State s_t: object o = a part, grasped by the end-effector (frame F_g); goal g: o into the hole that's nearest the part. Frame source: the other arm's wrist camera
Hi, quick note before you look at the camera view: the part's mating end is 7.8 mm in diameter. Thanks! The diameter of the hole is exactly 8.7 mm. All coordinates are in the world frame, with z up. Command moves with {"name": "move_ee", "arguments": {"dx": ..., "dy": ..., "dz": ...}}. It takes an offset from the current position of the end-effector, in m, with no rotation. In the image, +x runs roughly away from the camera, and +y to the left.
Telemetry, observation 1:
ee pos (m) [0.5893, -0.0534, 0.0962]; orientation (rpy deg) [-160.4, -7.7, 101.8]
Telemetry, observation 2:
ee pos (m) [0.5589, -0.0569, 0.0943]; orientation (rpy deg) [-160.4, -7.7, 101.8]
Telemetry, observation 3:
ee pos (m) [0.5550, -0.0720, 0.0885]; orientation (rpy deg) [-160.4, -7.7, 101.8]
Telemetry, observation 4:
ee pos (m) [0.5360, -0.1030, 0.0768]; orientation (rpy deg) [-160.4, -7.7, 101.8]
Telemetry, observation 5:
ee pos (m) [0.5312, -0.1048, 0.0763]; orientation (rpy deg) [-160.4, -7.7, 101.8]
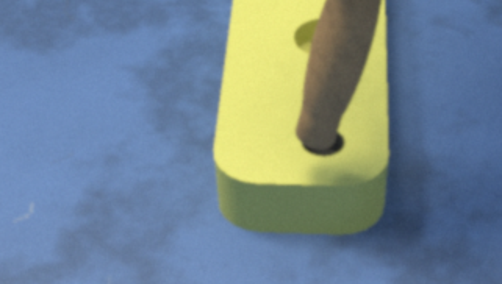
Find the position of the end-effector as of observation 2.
[0.5589, -0.0569, 0.0943]
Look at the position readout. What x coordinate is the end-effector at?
0.5312
